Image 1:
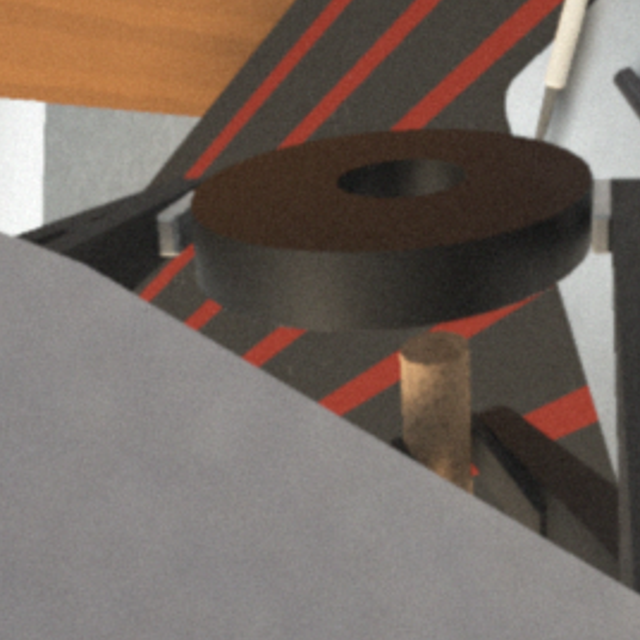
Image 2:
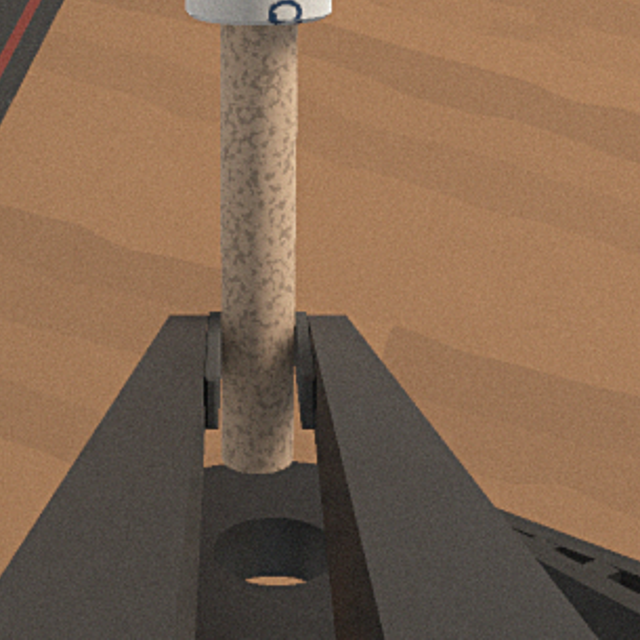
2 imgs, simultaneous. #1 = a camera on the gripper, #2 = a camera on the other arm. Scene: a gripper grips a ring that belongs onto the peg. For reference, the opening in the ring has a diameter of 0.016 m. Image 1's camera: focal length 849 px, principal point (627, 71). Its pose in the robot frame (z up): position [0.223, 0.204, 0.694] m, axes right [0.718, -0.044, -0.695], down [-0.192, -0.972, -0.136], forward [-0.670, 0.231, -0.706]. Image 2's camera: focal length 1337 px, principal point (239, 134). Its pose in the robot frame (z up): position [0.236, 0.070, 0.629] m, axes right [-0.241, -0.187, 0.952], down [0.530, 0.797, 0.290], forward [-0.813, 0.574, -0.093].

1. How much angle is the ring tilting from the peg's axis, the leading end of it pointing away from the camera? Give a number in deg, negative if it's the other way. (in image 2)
0
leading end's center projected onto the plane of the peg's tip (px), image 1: (409, 343)
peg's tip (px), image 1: (434, 347)
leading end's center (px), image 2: (275, 549)
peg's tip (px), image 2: (257, 456)
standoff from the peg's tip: 14.4 mm
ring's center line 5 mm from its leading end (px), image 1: (403, 205)
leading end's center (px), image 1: (405, 241)
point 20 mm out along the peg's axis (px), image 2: (256, 601)
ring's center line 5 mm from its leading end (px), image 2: (275, 584)
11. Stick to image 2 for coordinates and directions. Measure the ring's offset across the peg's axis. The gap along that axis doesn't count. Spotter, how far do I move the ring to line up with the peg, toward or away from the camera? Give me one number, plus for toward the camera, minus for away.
+2.8 mm
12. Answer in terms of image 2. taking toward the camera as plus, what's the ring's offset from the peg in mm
-2.8 mm
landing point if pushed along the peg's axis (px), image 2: (276, 446)
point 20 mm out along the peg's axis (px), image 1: (429, 203)
